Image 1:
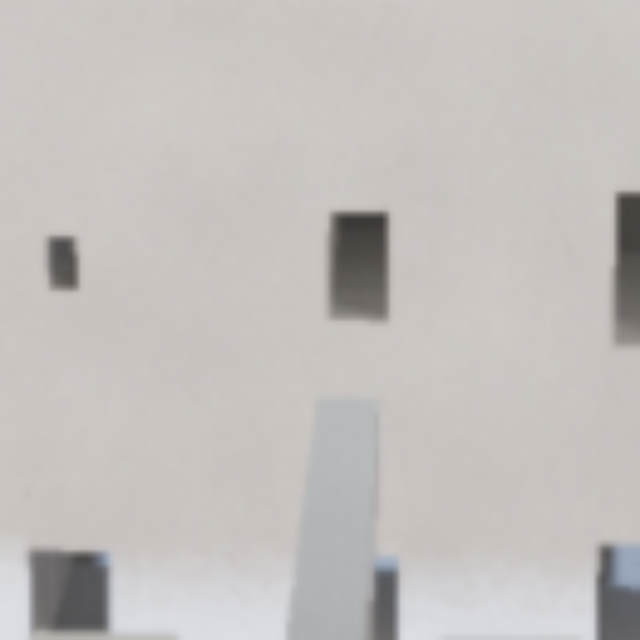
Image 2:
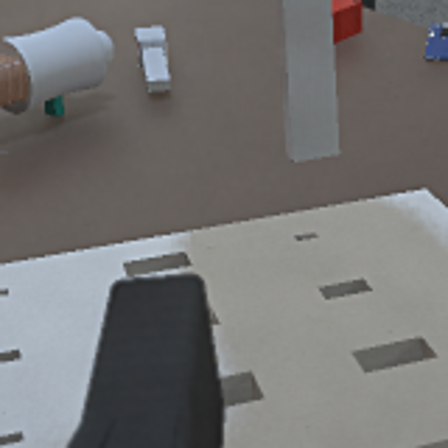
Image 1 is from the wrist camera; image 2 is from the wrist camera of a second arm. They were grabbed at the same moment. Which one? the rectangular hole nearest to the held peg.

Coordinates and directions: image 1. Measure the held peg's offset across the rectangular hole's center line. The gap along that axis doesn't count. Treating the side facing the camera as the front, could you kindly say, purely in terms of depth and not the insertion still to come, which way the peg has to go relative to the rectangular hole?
Toward the front
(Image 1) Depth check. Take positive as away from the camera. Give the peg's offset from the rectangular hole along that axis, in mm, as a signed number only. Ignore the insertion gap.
+4.7
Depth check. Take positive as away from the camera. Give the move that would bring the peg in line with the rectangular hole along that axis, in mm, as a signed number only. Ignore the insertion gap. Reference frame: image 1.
-4.7
